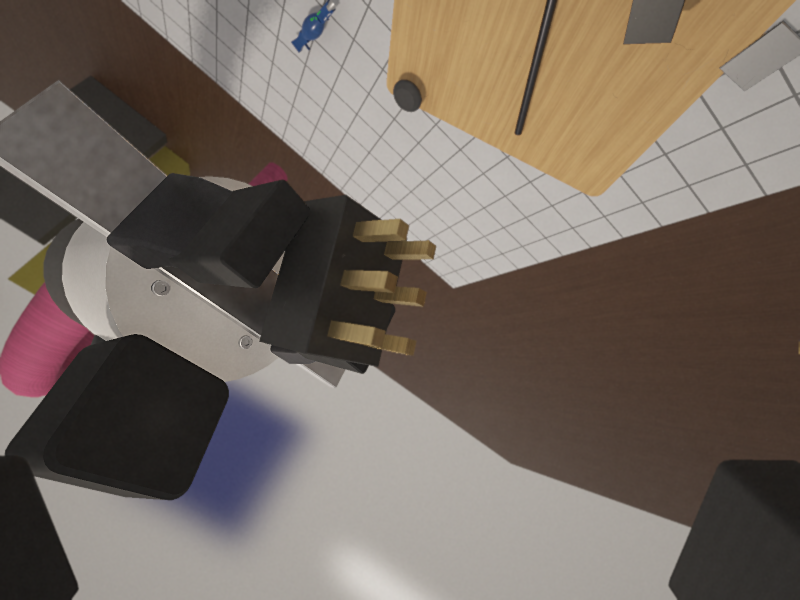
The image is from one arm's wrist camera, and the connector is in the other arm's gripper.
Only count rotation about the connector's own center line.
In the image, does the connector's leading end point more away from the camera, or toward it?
Toward
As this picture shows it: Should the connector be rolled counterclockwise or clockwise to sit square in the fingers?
Clockwise
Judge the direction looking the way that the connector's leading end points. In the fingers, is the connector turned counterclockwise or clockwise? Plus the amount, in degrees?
20 degrees clockwise
